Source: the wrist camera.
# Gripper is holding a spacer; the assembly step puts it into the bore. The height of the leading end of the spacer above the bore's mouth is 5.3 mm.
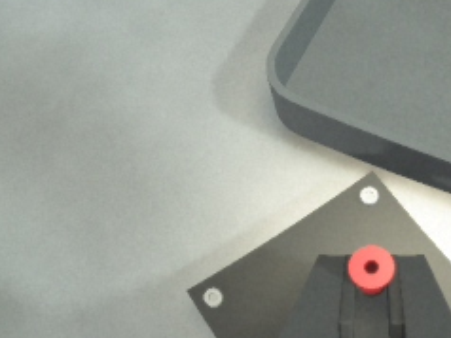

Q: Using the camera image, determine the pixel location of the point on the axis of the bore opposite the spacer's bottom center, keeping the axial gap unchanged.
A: (371, 281)
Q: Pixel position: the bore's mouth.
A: (370, 283)
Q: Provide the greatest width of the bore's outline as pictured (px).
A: 30
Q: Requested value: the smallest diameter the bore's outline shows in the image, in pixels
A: 28
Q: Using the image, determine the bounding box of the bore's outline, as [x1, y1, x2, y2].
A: [355, 269, 385, 297]
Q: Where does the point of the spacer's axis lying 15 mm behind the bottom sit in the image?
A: (371, 272)
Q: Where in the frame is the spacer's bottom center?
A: (371, 280)
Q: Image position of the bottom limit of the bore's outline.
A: (370, 297)
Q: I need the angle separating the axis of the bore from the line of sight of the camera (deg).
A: 7.2
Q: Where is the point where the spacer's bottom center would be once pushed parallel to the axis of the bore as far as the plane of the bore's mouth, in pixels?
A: (370, 282)
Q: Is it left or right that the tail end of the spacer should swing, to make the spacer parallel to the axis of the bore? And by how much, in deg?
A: 2.4° right
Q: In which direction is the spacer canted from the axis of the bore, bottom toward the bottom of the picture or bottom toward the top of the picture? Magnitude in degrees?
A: 0.1° up
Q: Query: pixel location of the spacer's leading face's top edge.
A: (371, 267)
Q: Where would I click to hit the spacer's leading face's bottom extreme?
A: (371, 293)
